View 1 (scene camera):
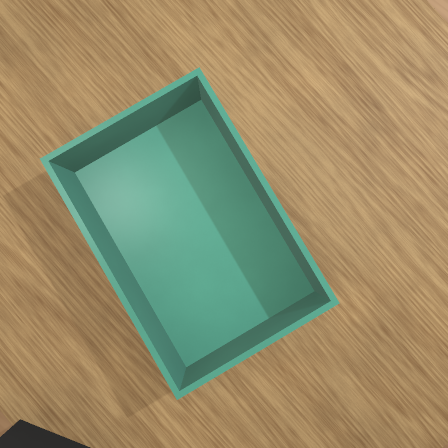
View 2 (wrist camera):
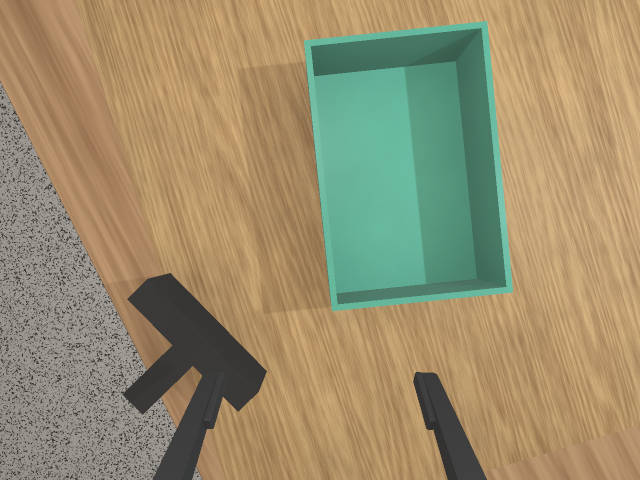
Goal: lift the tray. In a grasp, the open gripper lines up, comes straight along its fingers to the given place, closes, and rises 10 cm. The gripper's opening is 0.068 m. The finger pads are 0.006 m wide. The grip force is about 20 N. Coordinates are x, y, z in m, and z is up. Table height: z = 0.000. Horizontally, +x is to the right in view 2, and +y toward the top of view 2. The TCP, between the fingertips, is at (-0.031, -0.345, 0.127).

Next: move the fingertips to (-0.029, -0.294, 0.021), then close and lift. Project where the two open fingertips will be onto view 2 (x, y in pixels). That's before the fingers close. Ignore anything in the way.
(275, 235) and (372, 235)

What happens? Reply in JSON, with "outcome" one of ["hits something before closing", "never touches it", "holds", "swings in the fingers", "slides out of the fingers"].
{"outcome": "holds"}

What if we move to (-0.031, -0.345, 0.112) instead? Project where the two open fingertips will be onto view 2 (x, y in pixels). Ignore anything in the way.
(237, 358) and (402, 359)

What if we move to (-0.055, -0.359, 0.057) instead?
(221, 345) and (337, 345)

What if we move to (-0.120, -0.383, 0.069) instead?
(98, 396) and (221, 397)

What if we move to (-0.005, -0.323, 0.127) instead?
(300, 316) and (487, 317)
